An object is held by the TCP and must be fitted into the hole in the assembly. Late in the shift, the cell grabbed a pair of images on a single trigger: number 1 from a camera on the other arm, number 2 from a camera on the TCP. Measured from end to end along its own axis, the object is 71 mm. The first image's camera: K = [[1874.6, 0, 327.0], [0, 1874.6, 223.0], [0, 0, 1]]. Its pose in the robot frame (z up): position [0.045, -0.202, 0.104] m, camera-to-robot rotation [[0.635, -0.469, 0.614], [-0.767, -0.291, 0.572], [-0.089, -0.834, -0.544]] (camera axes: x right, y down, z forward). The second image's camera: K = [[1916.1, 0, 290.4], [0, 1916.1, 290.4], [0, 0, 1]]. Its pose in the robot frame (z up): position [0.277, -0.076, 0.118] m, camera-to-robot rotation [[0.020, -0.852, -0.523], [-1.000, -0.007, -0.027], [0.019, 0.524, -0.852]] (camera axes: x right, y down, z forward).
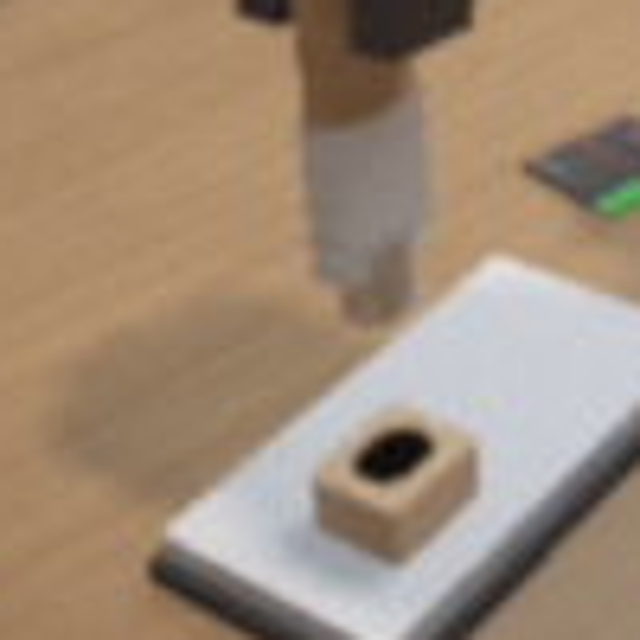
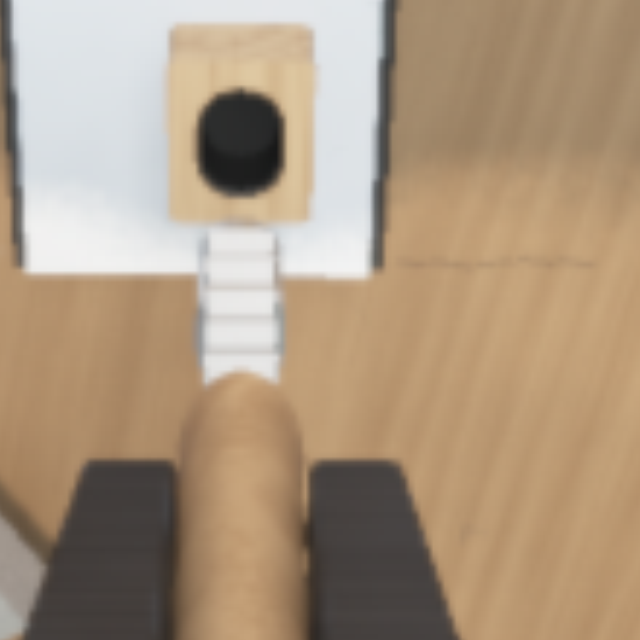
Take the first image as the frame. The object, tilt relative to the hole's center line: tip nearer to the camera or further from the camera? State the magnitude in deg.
0.3° further

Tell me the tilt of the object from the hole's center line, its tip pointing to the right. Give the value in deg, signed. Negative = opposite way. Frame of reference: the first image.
0.0

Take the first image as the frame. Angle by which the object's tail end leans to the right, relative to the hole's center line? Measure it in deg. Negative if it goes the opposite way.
0.0

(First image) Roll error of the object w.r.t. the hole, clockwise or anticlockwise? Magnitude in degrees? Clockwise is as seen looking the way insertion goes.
0.0°

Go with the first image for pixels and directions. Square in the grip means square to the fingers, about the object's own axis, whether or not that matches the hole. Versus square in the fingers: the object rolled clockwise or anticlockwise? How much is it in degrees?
0.0°

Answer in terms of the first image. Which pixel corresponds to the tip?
(379, 305)

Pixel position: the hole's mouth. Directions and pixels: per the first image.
(393, 454)

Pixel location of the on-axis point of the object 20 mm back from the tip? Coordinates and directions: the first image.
(367, 169)

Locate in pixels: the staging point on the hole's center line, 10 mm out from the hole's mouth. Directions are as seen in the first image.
(388, 395)

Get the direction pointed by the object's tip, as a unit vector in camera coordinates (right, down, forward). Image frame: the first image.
[0.09, 0.83, 0.55]

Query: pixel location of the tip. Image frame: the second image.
(240, 266)

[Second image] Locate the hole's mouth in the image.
(240, 144)

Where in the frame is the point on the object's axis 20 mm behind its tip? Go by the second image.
(240, 391)

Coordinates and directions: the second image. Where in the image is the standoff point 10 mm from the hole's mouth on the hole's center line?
(240, 191)

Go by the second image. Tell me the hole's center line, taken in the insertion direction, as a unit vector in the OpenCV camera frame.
[-0.02, -0.52, 0.85]

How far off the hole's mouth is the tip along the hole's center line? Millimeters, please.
24 mm

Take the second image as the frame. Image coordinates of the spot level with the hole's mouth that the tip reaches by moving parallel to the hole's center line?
(240, 145)

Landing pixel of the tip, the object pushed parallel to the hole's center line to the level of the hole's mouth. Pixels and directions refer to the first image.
(393, 455)
